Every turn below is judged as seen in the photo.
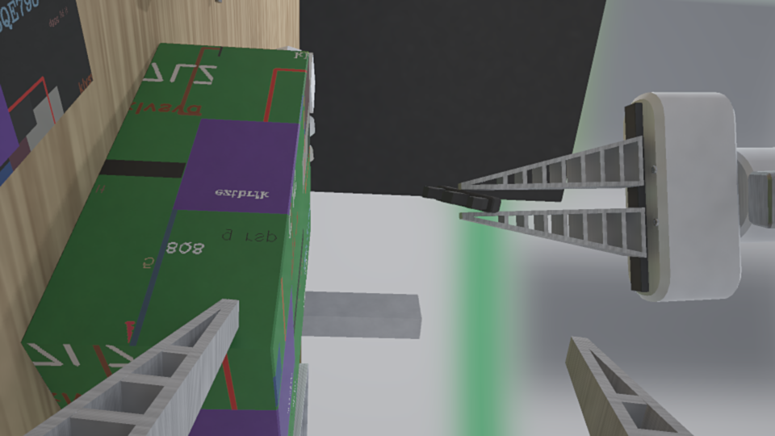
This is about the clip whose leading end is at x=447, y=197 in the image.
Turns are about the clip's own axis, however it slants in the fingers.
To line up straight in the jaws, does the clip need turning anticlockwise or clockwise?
anticlockwise
